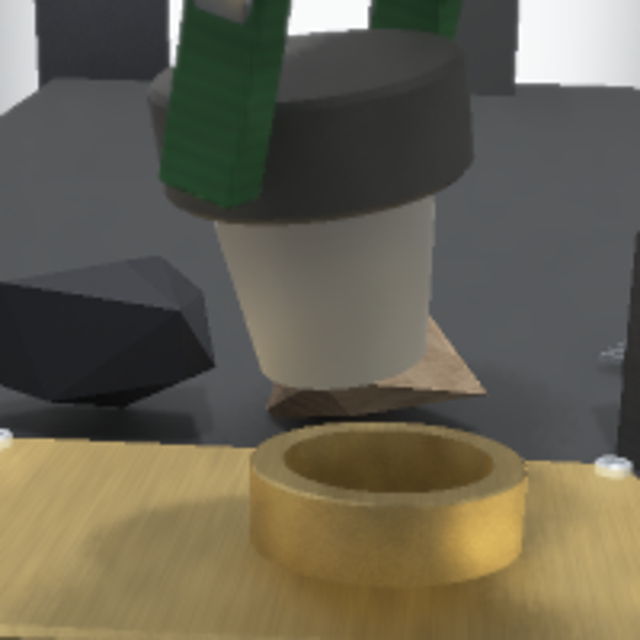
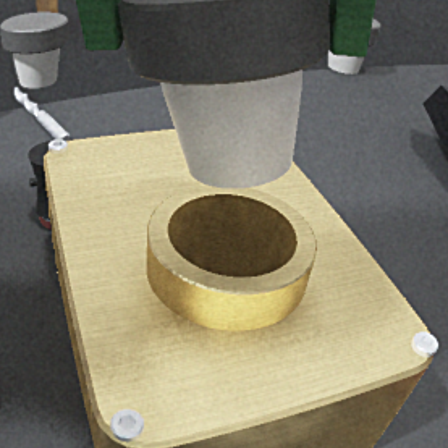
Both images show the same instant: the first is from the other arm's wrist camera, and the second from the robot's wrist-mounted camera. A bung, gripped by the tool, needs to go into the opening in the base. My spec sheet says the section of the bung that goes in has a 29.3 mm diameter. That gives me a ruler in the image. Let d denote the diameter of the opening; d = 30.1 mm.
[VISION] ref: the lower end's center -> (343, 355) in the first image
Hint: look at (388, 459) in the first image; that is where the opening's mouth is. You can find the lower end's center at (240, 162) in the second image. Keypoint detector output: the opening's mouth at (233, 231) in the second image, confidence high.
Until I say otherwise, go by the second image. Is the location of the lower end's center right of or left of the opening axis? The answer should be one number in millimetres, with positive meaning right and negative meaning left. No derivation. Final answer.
-1
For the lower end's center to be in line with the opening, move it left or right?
right
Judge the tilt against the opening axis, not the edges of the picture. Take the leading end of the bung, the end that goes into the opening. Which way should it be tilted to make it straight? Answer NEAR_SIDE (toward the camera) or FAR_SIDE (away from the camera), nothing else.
FAR_SIDE
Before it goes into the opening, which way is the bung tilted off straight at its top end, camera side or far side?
Far side
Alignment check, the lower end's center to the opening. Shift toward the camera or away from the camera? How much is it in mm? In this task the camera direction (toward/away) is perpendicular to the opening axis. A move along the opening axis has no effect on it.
toward, 7 mm
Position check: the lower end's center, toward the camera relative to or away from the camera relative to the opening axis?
away
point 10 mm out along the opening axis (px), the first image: (391, 391)
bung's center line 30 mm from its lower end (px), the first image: (315, 141)
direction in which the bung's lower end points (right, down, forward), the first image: [0.10, 0.86, 0.51]
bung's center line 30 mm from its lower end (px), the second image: (226, 31)
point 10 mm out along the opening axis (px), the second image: (238, 196)
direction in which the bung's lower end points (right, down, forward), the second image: [0.14, 0.80, 0.58]
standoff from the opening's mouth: 14 mm
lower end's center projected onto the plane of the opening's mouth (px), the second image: (232, 212)
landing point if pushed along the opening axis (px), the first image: (341, 451)
